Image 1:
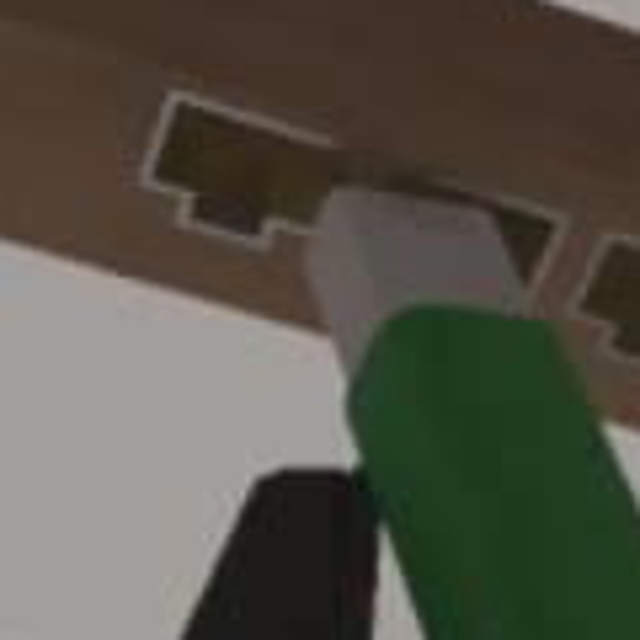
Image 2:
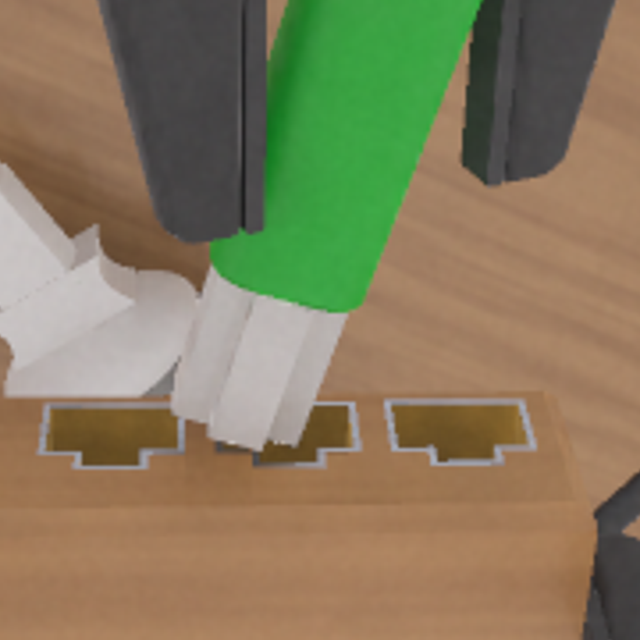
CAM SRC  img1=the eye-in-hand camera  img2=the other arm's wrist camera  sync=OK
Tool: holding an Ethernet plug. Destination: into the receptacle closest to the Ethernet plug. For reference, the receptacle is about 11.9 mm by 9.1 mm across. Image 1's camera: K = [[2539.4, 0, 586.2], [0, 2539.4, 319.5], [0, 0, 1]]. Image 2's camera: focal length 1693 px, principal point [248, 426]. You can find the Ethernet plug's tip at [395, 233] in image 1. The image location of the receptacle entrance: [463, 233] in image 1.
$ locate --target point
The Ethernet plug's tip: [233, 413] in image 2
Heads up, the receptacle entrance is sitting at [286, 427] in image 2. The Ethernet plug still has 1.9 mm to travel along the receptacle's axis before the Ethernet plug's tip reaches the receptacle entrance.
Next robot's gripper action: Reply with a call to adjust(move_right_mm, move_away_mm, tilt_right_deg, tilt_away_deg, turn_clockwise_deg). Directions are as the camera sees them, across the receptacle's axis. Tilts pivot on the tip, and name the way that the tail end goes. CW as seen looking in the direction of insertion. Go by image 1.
adjust(4.7, 1.0, -17, -3, -2)
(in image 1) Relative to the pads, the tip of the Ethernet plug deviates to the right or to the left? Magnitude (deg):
16.6 deg left
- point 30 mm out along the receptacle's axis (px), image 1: [451, 513]
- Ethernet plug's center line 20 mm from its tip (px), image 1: [472, 422]
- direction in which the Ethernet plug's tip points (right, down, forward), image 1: [-0.30, -0.63, 0.72]
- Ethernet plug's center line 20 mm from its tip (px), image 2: [302, 221]
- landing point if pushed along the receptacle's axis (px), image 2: [233, 430]
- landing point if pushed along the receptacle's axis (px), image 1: [396, 217]
